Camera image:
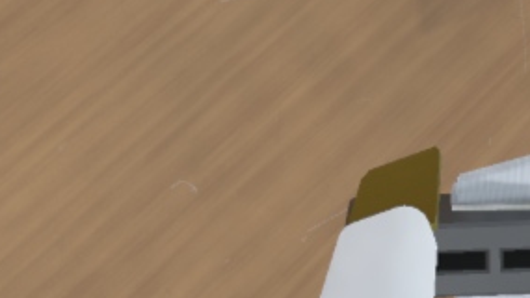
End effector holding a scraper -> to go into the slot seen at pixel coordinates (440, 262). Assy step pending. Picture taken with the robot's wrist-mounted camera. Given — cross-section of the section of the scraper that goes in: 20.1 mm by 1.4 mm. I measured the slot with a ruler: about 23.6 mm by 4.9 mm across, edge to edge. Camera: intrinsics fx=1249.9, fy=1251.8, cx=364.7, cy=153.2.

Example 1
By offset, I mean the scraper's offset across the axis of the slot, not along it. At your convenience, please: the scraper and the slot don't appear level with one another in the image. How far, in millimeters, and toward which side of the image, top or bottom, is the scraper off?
Toward the top, 29 mm

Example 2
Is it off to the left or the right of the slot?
left

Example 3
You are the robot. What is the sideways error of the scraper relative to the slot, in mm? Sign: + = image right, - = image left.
-10 mm

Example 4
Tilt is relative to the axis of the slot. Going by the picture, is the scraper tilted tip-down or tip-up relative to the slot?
tip-up

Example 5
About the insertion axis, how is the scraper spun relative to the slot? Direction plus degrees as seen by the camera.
CCW 19°

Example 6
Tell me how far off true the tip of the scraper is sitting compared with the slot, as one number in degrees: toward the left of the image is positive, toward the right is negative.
-3°

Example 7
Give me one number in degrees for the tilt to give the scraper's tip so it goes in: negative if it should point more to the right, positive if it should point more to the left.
+3°

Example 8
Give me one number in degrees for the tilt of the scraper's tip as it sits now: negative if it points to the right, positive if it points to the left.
-3°
